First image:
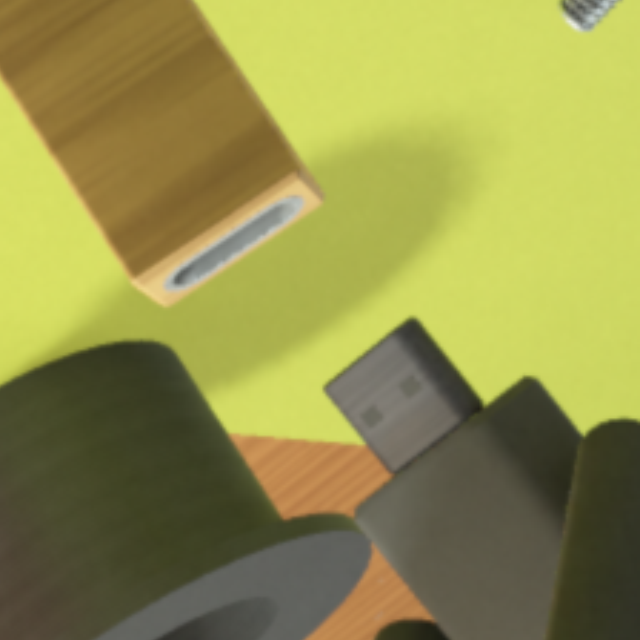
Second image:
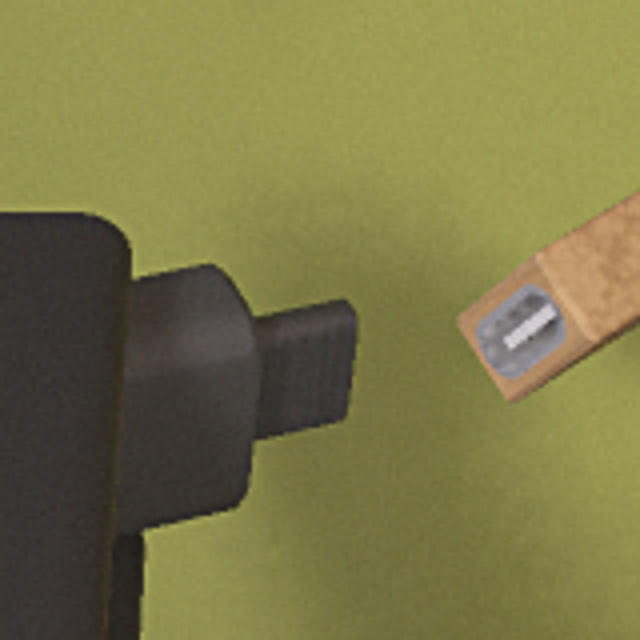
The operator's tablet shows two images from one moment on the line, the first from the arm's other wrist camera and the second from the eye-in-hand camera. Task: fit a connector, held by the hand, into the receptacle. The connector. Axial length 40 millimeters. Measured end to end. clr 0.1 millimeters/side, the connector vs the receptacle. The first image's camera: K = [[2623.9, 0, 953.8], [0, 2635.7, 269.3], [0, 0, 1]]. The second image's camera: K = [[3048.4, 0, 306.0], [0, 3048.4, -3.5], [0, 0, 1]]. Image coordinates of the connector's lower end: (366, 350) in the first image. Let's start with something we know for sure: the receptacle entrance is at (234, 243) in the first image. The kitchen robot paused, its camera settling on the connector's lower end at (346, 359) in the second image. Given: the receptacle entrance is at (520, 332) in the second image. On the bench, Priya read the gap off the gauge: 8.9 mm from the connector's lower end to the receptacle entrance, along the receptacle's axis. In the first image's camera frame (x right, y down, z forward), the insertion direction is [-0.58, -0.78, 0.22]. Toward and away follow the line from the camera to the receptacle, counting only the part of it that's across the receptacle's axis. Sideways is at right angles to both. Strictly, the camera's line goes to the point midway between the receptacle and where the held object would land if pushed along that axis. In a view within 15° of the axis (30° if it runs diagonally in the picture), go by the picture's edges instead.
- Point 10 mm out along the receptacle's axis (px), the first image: (322, 376)
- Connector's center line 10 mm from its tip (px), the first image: (470, 480)
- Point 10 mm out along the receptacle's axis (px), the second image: (387, 414)
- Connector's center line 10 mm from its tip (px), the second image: (180, 396)
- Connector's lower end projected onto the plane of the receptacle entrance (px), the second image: (463, 289)
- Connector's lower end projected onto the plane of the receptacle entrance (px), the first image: (289, 235)
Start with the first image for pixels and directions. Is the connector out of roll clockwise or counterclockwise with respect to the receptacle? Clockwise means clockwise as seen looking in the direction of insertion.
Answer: Counterclockwise
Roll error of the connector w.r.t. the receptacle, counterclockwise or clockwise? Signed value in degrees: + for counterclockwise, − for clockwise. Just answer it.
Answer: 34
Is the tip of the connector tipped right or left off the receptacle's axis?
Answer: Left
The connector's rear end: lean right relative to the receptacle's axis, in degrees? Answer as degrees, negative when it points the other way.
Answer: 5
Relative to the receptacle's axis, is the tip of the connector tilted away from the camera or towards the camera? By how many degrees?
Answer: 17 degrees towards
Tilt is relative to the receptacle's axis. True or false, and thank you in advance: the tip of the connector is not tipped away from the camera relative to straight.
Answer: True
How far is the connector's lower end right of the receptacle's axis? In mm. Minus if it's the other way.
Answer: 3.0
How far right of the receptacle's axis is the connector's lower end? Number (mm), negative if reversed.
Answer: 3.0
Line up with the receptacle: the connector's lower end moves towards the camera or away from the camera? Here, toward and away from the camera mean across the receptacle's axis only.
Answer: Towards
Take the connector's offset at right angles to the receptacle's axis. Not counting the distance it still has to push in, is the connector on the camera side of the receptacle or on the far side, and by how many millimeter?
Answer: On the far side, 3.7 mm.
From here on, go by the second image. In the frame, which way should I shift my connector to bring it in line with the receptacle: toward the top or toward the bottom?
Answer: bottom
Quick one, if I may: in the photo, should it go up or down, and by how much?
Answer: Down, 3.7 mm
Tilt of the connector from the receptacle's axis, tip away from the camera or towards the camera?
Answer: Towards
